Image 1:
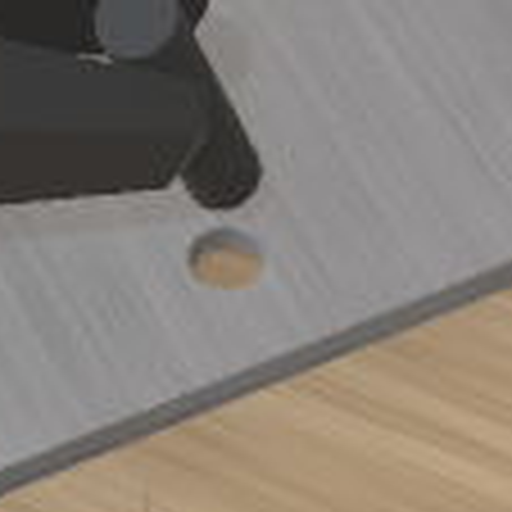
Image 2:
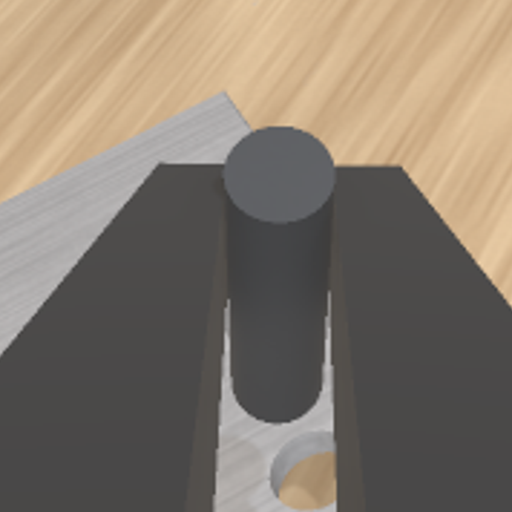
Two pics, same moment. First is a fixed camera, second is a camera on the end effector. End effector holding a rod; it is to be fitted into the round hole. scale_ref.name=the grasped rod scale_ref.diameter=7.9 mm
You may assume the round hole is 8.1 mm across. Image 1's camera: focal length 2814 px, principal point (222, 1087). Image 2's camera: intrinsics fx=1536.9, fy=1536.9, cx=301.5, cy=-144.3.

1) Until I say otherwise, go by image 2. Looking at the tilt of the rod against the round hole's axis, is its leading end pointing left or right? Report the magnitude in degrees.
left, 10°
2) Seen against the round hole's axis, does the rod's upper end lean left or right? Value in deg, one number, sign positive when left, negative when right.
-10
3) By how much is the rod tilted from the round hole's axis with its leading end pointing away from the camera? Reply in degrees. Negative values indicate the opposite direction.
+18
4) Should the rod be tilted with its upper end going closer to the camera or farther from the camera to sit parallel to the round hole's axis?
farther
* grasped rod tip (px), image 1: (224, 174)
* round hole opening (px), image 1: (225, 258)
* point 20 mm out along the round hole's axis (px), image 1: (224, 123)
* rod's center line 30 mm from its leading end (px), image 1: (142, 29)
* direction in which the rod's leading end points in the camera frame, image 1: [0.25, 0.13, 0.96]
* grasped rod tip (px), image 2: (277, 378)
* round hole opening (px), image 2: (313, 469)
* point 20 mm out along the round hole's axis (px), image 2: (254, 321)
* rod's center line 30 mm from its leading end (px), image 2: (279, 190)
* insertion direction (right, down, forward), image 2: [0.25, 0.82, 0.51]
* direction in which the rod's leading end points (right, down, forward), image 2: [-0.02, 0.69, 0.72]
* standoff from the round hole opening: 12.8 mm
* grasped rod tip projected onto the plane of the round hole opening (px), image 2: (313, 470)
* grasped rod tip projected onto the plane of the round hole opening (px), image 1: (224, 258)
